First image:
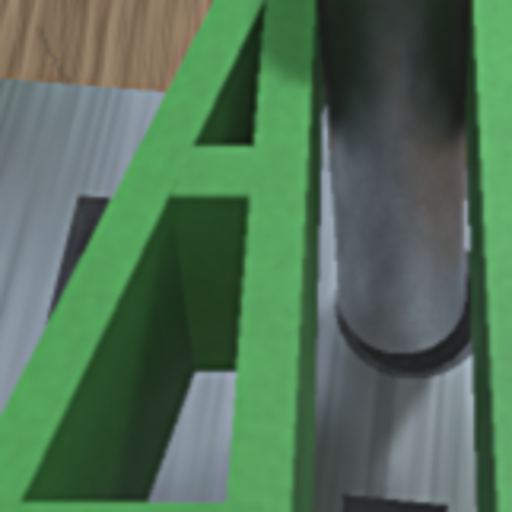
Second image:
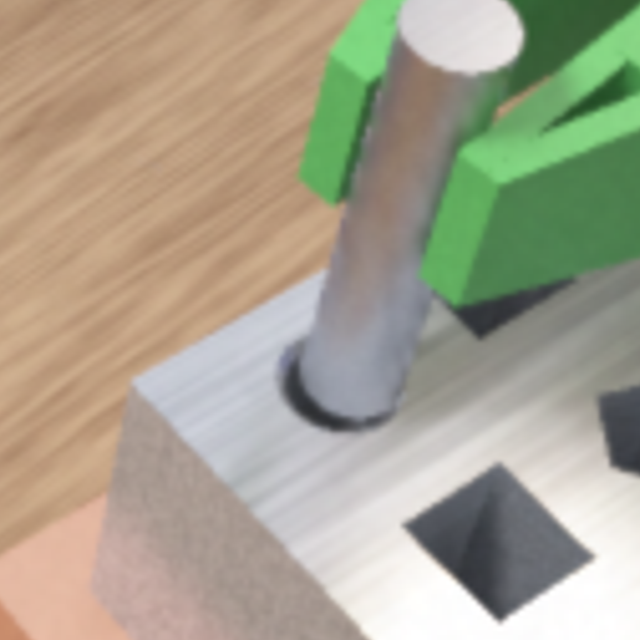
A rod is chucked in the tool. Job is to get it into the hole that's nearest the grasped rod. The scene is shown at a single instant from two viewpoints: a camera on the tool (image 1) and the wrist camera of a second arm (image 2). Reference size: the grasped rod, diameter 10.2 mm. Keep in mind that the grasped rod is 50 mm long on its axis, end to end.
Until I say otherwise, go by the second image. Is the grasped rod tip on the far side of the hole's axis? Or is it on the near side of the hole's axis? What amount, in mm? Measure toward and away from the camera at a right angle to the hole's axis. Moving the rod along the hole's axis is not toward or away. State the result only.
Near side, 0.2 mm
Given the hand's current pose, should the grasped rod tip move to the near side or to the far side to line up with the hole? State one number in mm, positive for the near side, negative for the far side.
-0.2
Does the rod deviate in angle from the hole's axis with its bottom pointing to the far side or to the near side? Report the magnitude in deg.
Far side, 2.2°
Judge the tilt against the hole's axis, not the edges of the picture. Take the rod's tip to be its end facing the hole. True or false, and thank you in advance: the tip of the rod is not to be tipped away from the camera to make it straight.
True
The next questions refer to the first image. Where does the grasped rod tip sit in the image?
[402, 292]
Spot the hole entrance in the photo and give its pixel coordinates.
[413, 301]
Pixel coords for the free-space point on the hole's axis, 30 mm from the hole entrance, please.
[415, 86]
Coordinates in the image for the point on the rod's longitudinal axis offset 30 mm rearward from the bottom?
[395, 62]
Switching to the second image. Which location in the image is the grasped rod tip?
[351, 374]
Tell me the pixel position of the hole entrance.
[339, 382]
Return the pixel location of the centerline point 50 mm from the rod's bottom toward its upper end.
[459, 30]
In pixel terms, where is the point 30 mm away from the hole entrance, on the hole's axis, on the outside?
[400, 182]
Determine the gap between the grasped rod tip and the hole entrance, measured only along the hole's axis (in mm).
1.9 mm
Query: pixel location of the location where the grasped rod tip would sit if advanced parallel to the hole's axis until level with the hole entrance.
[348, 386]
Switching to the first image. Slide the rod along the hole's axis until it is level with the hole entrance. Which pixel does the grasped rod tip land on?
[402, 304]
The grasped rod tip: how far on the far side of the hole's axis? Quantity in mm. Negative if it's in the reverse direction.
-0.3
